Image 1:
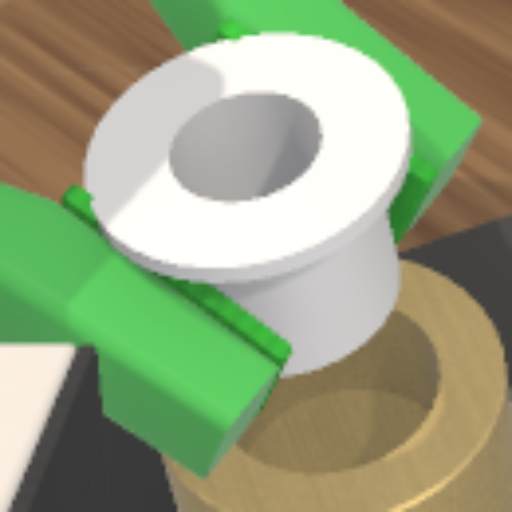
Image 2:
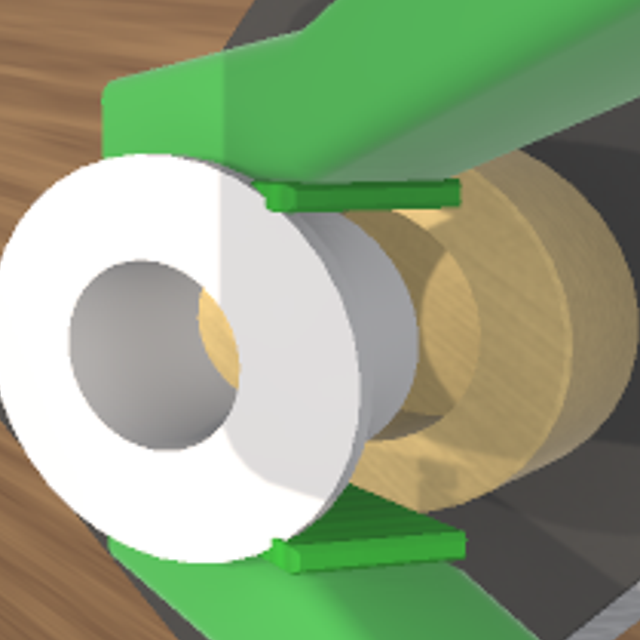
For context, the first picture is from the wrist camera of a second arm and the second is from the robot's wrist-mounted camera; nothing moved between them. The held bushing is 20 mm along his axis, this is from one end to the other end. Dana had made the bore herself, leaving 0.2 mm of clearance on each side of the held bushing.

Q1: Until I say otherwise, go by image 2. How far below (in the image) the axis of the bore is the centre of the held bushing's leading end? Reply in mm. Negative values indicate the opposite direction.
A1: -0.8
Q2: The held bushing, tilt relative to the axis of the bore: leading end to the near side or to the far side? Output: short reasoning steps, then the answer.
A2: If it were straight, the held bushing would be seen about 30° from end-on
It's seen about 28° from end-on
Its back end leans 30 - 28 = 2° to the near side, so its leading end points to the far side
Answer: Far side
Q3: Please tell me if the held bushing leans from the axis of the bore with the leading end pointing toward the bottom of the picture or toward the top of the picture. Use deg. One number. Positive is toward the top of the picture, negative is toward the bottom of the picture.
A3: 1
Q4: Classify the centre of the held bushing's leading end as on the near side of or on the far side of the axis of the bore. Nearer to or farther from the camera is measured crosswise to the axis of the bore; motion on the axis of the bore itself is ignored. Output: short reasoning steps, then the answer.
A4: Image 2: leading end at [275, 325], bore at [345, 318]
Image 1: leading end at [285, 289], bore at [327, 383]
Let g be the gap along the axis, d the offset away from image 2's camera, and s the offset downward in image 2
s ≈ -0.8 mm
In image 2 it looks 5.4 mm out along the axis: 0.46 g + 0.89 d + 0.01 s = 5.4
In image 1 it looks 10.0 mm out along the axis: 0.65 g - 0.32 d + 0.69 s = 10.0
Solving: g = 15.3 mm, d = -1.8 mm
Answer: Near side
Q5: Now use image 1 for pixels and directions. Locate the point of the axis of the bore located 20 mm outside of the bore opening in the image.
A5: [298, 253]
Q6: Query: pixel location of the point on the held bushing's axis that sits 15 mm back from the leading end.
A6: [255, 183]
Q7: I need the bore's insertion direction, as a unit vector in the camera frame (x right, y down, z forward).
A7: [0.13, 0.68, 0.72]
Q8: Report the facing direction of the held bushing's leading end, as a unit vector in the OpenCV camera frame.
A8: [0.17, 0.69, 0.70]
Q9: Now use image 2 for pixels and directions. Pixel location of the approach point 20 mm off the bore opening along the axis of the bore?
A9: [230, 344]
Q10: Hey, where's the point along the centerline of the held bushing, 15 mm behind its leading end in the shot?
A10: [183, 346]
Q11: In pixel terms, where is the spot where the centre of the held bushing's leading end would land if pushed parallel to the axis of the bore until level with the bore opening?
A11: [360, 307]
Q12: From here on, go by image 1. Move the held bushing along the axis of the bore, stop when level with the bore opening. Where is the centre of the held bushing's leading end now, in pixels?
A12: [308, 386]
